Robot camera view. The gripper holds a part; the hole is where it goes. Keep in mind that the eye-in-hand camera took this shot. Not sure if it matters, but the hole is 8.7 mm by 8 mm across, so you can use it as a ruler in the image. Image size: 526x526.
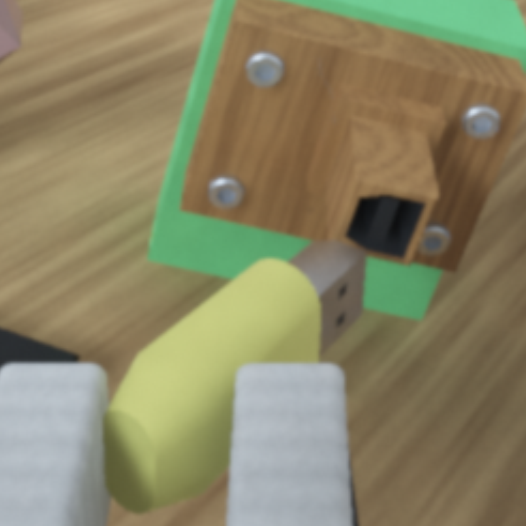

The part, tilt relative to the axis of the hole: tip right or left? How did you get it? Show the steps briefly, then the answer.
Tip at (338, 271)
30 mm back along its center line: (179, 414)
If it were straight, that would be at (352, 507)
The difference has a component of 166.9 px left
At about 10.76 px/mm, that's 166.9 / 10.76 = 15.5 mm
Its back end leans asin(15.5 / 30) = 31° that way, so its tip points right
Final answer: Right

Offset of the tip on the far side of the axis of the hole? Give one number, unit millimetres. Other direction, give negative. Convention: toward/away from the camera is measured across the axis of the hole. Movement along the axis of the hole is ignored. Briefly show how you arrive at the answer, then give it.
Tip at (338, 271), hole at (383, 224)
Gap along the axis ≈ 4.1 mm
Pushed straight in, it lands at (337, 247)
Its miss has a component of 20.1 px away from the camera
Scale that way ≈ 6.58 px/mm
Offset = 20.1 / 6.58 = 3.1 mm
Final answer: 3.1

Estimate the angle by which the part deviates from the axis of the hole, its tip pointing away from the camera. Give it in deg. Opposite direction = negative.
16

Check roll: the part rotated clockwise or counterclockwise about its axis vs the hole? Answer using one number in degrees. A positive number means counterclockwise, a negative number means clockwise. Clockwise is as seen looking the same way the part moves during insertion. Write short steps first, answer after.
Across its tip, its midline runs from (312, 261) to (365, 282)
Matched to the hole, that would run from (314, 254) to (364, 289)
So it's rolled about 16° counterclockwise
Final answer: 16

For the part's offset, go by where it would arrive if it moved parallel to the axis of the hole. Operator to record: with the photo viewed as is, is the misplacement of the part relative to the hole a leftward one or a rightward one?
Leftward
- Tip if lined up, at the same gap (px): (386, 247)
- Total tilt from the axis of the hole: 35°
